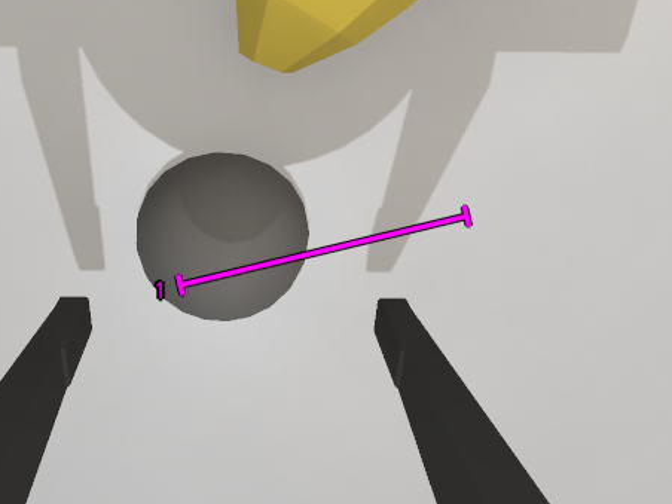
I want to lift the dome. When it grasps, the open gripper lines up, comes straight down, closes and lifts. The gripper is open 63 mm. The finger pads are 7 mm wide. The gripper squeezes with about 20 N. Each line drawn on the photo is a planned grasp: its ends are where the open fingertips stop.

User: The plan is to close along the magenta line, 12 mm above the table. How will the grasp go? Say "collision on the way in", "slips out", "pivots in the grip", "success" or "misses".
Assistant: collision on the way in
